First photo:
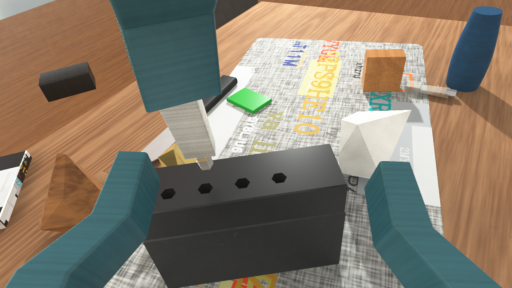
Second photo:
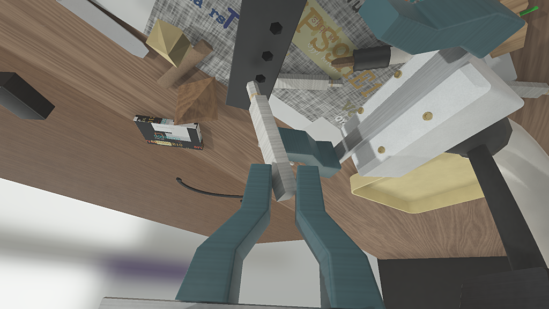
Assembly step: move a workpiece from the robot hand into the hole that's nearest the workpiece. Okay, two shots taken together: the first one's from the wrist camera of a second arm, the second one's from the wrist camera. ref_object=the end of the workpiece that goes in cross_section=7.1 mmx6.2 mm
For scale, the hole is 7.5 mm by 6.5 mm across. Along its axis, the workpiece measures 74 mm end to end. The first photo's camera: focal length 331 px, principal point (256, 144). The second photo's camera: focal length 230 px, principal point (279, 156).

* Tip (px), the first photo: (206, 164)
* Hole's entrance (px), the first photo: (205, 188)
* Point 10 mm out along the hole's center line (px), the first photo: (201, 173)
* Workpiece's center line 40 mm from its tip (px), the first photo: (186, 117)
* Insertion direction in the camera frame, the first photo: [0.09, 0.76, 0.65]
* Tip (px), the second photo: (251, 84)
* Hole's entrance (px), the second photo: (260, 78)
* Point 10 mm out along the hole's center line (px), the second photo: (259, 89)
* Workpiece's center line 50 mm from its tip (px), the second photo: (273, 154)
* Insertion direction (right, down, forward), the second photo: [0.06, -0.85, 0.52]
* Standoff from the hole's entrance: 10.5 mm
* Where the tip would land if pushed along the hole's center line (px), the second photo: (253, 73)
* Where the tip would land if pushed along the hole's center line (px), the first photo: (210, 179)
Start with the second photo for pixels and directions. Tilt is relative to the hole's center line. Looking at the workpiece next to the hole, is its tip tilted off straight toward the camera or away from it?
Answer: Its tip is tilted off toward the camera.
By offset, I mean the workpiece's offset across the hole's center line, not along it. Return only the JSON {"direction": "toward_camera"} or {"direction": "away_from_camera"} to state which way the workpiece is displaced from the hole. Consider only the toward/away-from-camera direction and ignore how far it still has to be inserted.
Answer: {"direction": "toward_camera"}
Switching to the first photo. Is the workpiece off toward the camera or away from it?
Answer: away
